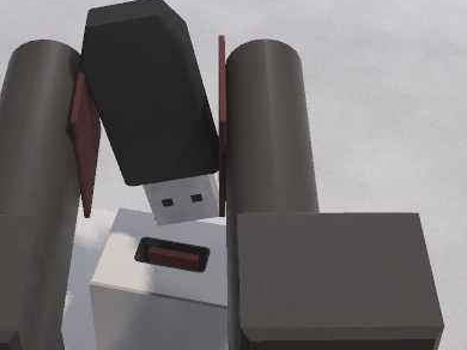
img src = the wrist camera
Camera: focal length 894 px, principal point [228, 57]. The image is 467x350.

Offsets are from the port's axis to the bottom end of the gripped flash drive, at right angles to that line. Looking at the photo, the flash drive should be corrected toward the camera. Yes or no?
Yes

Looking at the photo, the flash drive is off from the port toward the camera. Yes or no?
No

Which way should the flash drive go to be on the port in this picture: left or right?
left

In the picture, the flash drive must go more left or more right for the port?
More left

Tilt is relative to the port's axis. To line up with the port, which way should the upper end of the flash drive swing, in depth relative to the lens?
Toward the lens

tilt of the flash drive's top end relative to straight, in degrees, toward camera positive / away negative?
-3°

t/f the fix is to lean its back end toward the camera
true

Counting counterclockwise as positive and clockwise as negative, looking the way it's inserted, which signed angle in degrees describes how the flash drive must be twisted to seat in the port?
-13°

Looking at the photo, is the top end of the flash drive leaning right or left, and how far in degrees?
Left, 13°

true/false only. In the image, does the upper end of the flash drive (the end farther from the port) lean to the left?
true
